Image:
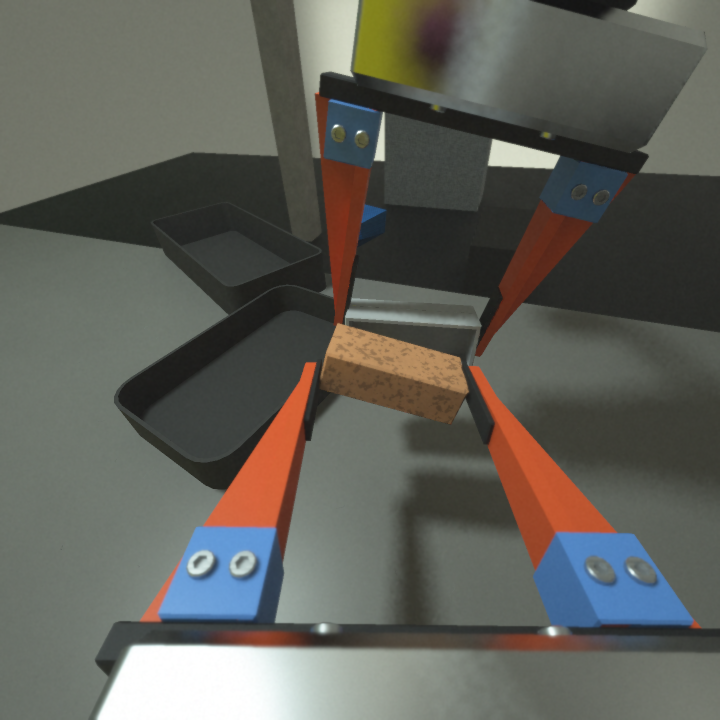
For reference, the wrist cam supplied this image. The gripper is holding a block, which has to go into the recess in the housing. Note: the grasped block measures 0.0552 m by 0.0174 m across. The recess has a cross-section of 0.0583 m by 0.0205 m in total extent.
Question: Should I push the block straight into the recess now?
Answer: No. Twist the block 13° counterclockwise, as seen from its back end. Move the block 7.4 mm right. Then slide it straight in.
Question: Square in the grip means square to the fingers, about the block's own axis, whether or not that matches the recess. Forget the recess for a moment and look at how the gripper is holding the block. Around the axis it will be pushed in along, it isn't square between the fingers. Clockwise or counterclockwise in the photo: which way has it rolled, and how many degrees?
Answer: clockwise, 13 degrees
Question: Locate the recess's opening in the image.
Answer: x=409, y=344
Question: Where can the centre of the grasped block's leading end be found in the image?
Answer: x=393, y=355
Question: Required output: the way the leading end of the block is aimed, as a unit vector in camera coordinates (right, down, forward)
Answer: [0.10, -0.52, 0.85]
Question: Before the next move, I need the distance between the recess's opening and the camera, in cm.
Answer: 16.5 cm
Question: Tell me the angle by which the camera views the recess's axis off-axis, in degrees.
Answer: 29°
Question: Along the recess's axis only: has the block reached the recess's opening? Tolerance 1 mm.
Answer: no
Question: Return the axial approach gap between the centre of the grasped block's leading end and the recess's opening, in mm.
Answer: 11.6 mm
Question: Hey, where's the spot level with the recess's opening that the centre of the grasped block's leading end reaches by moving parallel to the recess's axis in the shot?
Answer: x=394, y=343
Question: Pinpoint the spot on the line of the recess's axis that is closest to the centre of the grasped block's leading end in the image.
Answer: x=410, y=357
